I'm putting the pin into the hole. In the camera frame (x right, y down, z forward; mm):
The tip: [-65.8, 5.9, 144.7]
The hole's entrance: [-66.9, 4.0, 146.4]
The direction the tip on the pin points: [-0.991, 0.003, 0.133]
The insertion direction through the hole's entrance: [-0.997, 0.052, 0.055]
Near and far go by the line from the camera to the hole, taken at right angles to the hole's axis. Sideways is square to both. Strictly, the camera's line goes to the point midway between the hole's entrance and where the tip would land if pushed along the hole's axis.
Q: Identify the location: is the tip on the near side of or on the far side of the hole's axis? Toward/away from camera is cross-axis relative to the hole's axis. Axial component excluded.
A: near side

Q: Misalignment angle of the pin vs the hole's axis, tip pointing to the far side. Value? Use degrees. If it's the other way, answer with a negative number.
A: 4

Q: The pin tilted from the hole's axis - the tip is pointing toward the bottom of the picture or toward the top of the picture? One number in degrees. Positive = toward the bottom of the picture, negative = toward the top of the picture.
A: -3

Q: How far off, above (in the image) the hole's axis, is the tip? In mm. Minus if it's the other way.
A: -2.0
